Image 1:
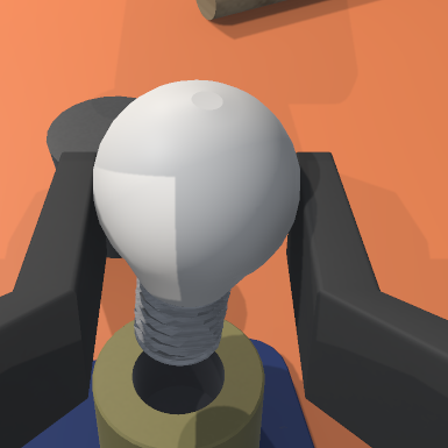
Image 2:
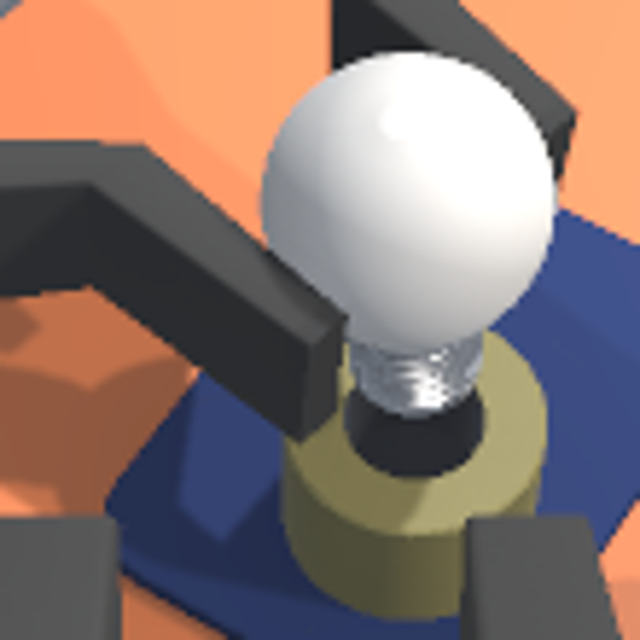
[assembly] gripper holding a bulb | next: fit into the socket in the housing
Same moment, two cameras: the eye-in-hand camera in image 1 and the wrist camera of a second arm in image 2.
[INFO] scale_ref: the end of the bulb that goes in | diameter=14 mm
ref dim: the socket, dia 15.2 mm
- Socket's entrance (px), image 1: (178, 374)
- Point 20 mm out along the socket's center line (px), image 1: (176, 292)
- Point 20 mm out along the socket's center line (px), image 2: (422, 314)
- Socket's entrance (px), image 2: (414, 418)
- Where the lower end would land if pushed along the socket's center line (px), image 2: (412, 416)
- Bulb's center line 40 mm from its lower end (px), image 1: (203, 127)
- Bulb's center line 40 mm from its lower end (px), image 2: (403, 146)
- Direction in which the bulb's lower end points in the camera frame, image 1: [-0.10, 0.77, 0.63]
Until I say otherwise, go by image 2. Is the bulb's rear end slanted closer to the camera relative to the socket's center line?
Yes
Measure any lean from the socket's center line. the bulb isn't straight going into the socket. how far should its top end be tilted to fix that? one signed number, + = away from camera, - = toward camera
+4°
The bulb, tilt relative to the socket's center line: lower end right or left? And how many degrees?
Right, 3°
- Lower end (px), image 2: (416, 358)
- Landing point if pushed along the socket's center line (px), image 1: (178, 375)
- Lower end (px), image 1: (177, 331)
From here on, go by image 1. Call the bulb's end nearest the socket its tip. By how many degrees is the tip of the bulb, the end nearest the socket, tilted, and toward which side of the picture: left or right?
6° to the left
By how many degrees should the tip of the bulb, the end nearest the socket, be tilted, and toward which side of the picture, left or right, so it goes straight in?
6° to the right
